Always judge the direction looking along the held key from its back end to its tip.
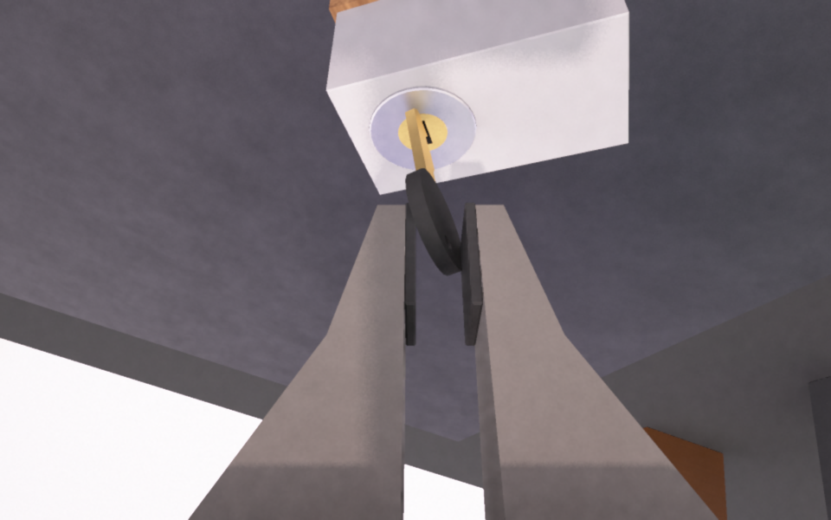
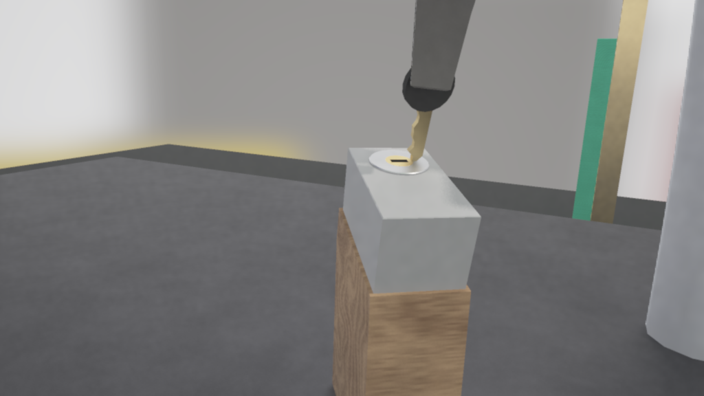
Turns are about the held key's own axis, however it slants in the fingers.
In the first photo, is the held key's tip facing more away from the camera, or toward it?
Away

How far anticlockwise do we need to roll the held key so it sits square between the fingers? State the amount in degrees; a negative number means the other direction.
-24
